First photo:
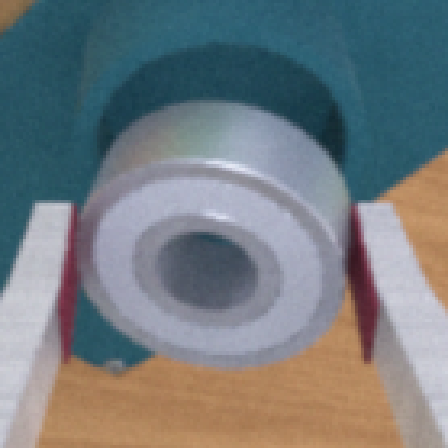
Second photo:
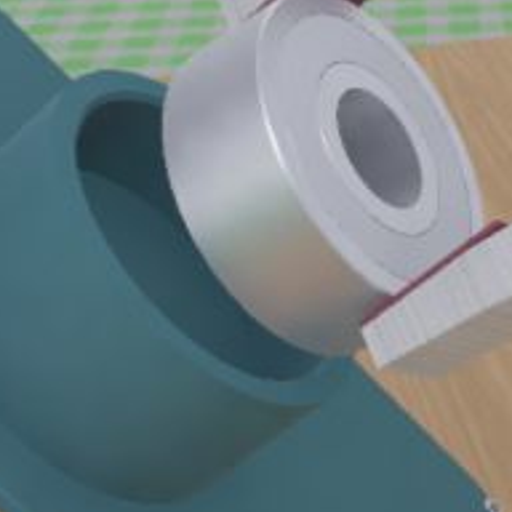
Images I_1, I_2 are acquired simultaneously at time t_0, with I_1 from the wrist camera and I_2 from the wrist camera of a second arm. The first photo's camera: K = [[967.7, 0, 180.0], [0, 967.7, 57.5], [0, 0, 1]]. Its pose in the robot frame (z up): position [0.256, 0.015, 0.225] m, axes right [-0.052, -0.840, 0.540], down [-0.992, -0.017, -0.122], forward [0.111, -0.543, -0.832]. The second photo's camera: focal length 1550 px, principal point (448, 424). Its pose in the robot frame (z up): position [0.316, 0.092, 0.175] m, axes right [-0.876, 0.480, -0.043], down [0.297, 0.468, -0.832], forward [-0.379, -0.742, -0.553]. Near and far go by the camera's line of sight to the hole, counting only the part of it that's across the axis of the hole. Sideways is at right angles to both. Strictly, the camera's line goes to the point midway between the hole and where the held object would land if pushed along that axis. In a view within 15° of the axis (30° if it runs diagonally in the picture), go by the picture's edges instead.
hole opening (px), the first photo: (220, 152)
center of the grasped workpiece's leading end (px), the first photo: (222, 207)
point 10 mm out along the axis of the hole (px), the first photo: (222, 189)
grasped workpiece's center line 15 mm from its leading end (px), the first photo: (207, 267)
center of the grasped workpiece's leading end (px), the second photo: (287, 200)
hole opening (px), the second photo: (215, 234)
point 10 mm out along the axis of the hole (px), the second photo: (268, 190)
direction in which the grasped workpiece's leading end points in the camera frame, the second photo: [-0.78, 0.33, 0.52]
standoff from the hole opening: 9.3 mm
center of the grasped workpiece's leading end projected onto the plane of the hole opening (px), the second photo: (238, 240)
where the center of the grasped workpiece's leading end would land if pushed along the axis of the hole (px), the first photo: (220, 172)
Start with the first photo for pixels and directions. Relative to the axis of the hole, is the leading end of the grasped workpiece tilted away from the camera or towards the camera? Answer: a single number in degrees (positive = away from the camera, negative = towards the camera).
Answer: 3
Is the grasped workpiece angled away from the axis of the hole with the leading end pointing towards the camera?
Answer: no
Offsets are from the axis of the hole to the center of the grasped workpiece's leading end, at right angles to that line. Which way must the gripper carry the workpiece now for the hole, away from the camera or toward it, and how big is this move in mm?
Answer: Toward the camera, 4.7 mm.
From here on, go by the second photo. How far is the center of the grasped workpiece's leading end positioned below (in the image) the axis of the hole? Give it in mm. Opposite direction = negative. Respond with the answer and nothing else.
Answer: 2.5
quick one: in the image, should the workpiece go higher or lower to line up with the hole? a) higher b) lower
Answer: a
